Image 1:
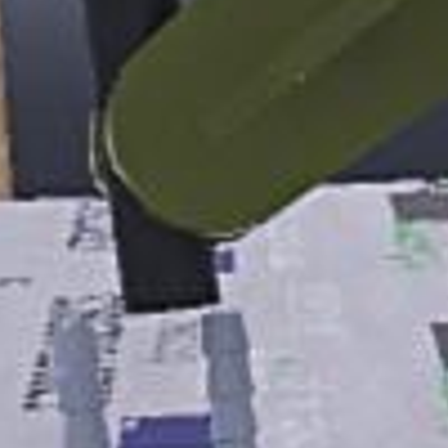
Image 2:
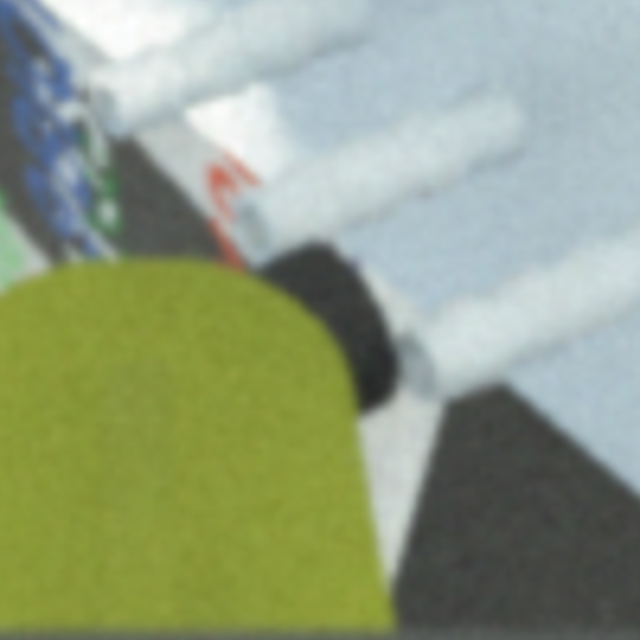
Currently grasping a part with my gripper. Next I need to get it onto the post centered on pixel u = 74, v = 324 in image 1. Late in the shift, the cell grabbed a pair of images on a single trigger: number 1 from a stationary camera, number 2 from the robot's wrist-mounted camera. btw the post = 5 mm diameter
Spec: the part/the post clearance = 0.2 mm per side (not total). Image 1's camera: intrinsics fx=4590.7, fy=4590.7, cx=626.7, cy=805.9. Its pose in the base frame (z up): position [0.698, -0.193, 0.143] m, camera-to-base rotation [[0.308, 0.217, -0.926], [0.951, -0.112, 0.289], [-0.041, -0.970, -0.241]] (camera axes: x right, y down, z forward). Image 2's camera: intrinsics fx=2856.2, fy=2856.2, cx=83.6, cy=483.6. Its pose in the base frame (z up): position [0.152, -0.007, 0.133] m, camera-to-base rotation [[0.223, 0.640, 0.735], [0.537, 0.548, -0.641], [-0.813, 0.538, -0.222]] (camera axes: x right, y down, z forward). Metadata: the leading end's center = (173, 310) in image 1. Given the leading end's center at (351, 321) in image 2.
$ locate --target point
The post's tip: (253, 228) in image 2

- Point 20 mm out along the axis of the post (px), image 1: (51, 117)
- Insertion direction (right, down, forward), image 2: [0.84, -0.39, 0.37]
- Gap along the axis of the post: 0.0006 m
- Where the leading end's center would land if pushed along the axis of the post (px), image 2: (361, 316)
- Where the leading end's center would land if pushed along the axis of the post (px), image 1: (173, 316)
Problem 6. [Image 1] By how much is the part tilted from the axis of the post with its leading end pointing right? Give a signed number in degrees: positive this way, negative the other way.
2
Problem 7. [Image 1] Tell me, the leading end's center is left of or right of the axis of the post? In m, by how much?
0.0096 m right
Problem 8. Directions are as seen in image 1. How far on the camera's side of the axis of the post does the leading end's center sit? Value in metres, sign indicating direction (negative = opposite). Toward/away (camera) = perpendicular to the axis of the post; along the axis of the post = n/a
-0.0022
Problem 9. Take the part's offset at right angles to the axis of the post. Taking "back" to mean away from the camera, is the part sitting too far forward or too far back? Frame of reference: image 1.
too far back
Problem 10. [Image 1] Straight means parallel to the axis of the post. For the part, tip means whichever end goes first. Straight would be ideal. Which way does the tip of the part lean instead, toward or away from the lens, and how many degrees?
Away from the lens, 6°
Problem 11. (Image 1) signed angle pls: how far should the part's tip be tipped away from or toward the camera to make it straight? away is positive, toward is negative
-6°
